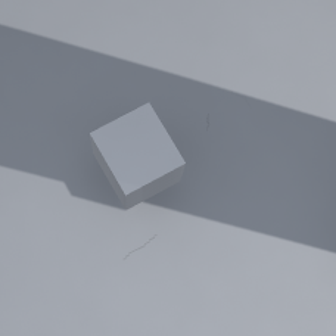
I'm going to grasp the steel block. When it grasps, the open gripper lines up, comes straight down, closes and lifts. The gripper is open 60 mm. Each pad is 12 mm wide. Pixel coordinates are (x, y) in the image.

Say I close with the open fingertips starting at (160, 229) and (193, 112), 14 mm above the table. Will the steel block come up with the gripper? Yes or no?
No
